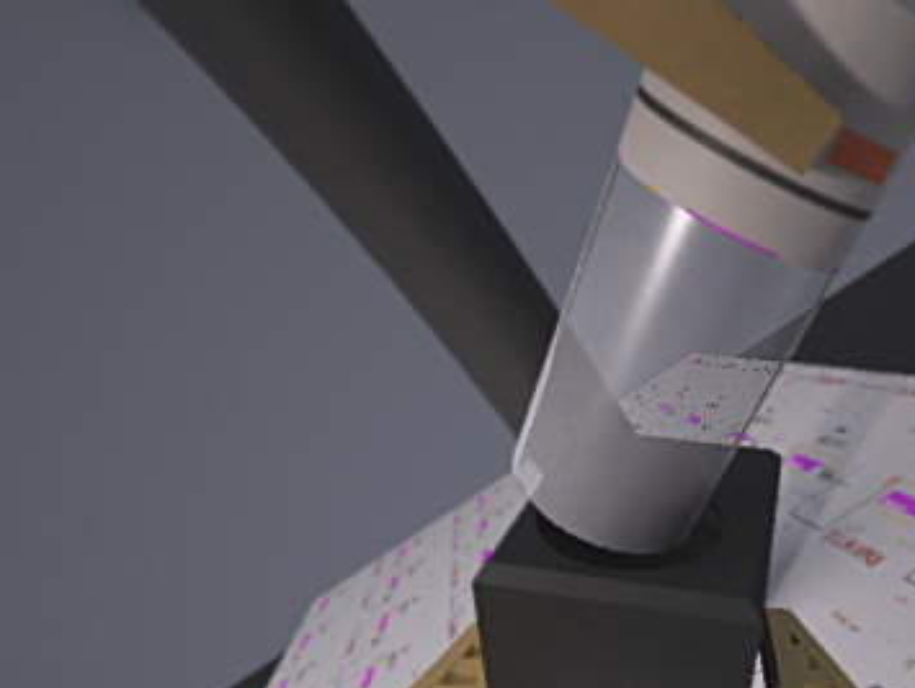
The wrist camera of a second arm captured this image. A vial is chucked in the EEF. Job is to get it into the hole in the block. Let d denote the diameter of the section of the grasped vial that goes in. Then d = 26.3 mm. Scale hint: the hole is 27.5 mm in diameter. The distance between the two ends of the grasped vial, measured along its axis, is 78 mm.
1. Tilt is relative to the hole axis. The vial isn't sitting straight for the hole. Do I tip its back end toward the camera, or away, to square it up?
Away
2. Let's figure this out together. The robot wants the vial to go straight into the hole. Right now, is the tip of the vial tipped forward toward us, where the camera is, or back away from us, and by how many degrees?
Back away from us, 5 degrees.
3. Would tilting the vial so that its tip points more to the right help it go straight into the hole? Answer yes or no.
yes
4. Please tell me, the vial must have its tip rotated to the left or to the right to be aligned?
To the right.
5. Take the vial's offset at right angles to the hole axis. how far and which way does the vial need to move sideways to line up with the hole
4.1 mm right
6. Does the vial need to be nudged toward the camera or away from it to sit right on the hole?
Away from it
